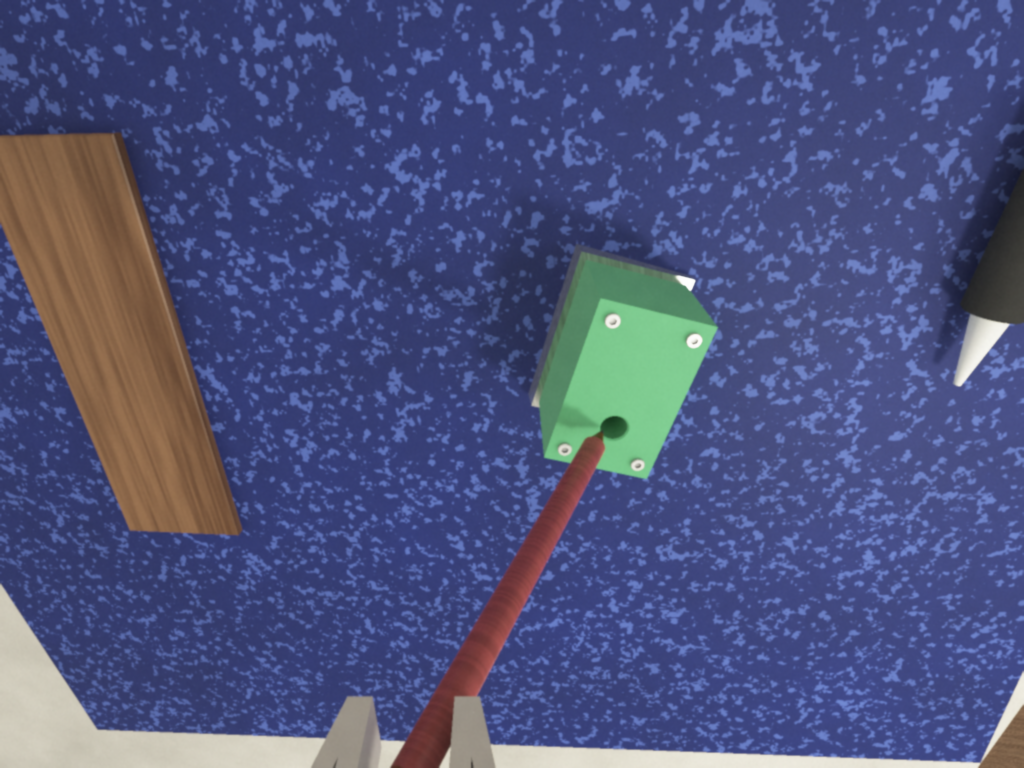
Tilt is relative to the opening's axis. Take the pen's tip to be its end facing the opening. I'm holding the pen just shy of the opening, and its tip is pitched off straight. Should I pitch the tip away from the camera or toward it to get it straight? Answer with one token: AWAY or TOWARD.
TOWARD

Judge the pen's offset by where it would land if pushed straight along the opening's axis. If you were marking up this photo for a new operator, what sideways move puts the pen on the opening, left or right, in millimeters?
Right, 4 mm

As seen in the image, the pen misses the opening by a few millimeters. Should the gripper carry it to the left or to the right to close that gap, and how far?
To the right, 4 mm

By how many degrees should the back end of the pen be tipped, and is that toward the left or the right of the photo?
23°, toward the right.

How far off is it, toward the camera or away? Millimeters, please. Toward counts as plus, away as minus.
+1 mm
